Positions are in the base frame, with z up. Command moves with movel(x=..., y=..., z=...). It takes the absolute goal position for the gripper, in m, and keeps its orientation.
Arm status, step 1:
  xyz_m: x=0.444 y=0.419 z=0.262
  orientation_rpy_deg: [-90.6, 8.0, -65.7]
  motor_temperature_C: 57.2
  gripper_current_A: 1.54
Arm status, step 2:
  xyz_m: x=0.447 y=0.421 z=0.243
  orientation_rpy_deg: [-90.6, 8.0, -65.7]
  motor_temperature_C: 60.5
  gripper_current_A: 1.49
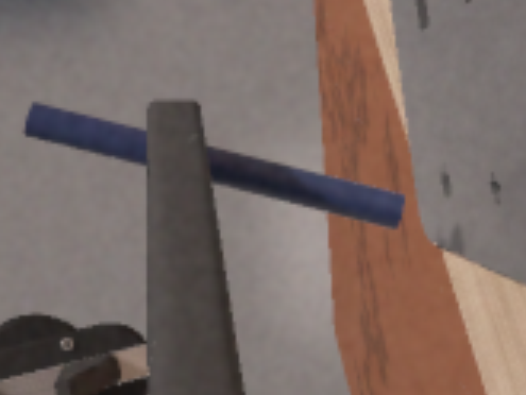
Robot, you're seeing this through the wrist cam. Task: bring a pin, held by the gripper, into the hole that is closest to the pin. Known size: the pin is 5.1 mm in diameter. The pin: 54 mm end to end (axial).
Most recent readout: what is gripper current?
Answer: 1.49 A
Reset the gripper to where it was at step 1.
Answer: movel(x=0.444, y=0.419, z=0.262)
